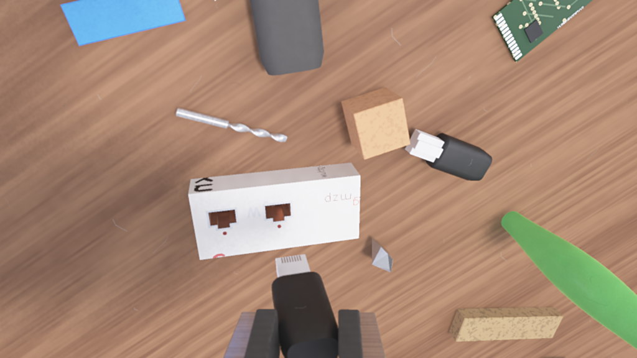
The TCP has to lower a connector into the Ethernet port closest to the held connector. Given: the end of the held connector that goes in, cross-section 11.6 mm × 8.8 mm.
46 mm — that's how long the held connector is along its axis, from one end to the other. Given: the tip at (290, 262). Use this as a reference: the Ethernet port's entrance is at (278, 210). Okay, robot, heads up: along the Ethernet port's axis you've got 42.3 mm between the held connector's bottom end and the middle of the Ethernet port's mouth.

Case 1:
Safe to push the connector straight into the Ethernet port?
Yes. It's lined up and straight, so slide it straight in.
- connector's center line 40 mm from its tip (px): (309, 340)
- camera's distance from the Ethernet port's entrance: 20.1 cm
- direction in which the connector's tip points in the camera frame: [-0.21, -0.41, 0.89]
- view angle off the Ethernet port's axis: 30°
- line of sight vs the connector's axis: 37°
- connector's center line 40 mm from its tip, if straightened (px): (309, 340)
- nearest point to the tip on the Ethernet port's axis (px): (290, 263)
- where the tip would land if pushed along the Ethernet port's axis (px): (278, 210)
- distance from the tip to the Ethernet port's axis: 0 mm
